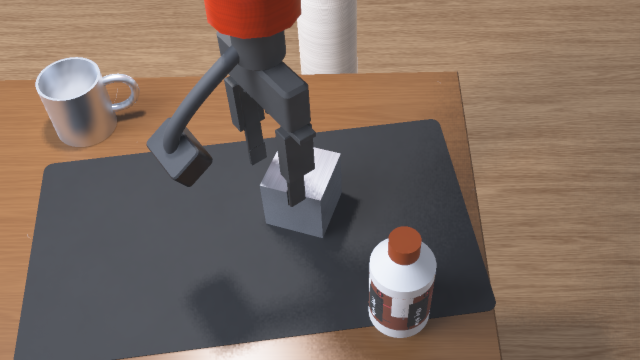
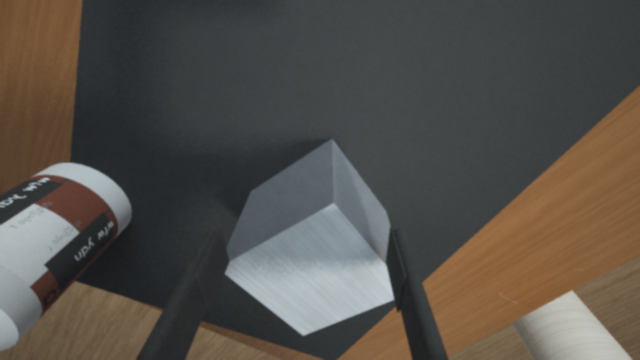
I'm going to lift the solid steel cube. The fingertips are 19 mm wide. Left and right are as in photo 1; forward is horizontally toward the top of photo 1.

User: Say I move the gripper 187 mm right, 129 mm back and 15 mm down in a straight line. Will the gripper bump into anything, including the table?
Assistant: Yes.
